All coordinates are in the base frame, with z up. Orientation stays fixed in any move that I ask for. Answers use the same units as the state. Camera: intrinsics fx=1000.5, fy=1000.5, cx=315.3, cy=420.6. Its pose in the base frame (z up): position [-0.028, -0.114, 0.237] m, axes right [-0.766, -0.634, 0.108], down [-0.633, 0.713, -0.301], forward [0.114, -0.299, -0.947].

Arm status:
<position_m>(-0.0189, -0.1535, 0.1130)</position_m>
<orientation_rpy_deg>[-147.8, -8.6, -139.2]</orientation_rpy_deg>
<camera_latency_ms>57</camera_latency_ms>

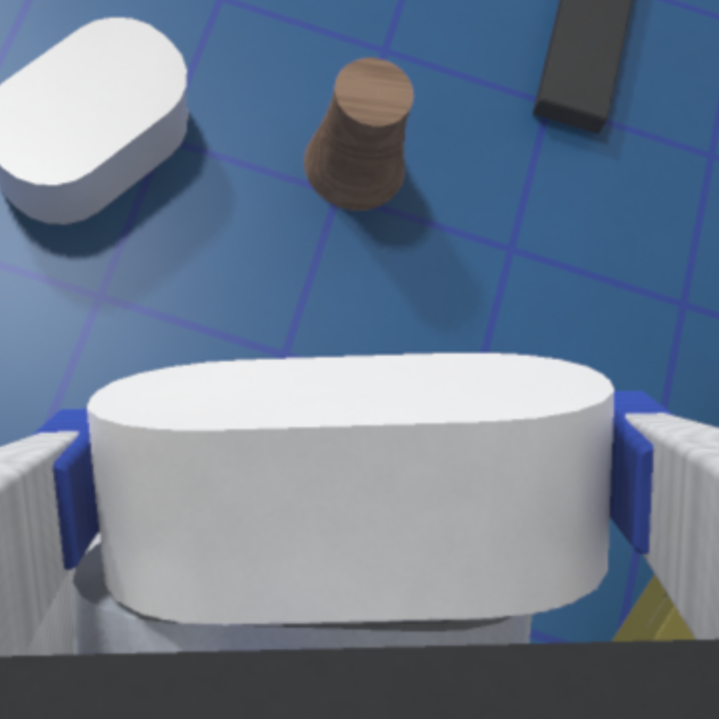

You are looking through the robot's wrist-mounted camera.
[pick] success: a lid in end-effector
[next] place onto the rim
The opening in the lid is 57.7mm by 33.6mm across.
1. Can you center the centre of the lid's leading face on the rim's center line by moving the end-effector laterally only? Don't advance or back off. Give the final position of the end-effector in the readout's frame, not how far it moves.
(-0.0136, -0.1508, 0.1106)
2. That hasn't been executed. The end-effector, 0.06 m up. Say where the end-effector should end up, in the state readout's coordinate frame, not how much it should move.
(-0.0189, -0.1535, 0.1730)
